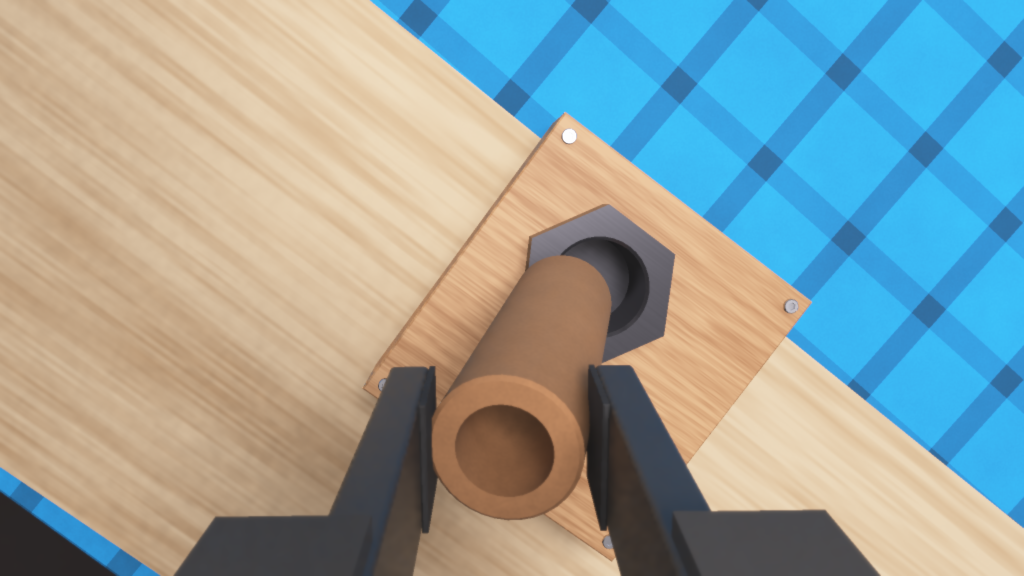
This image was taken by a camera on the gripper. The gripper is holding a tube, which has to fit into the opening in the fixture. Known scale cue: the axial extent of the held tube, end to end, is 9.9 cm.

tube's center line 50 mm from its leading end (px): [539, 360]
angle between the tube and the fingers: 11°
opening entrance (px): [598, 287]
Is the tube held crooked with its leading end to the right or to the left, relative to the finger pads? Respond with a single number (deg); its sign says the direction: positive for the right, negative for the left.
+11
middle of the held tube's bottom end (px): [562, 303]
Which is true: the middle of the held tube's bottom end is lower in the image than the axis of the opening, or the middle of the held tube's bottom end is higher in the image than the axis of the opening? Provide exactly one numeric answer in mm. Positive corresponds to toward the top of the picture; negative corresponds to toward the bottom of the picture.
-4
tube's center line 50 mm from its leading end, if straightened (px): [586, 330]
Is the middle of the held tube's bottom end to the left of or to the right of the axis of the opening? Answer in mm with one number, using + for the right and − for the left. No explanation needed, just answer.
-12
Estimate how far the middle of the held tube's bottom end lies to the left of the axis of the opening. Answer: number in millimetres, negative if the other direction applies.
+12
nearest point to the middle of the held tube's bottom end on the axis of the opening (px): [602, 289]
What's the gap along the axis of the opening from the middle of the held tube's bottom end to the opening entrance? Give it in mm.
Can't tell exactly when looking along the axis: roughly 0 to 16 mm. A look from the side would help.
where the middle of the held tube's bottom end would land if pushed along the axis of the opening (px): [560, 300]
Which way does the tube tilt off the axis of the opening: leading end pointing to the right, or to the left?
right
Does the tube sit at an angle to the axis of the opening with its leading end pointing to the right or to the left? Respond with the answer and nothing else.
right
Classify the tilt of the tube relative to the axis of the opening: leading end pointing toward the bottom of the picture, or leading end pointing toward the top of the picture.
up
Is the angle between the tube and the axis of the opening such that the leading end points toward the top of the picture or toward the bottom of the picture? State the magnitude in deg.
up, 9°
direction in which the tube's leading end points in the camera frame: [0.16, -0.27, 0.95]
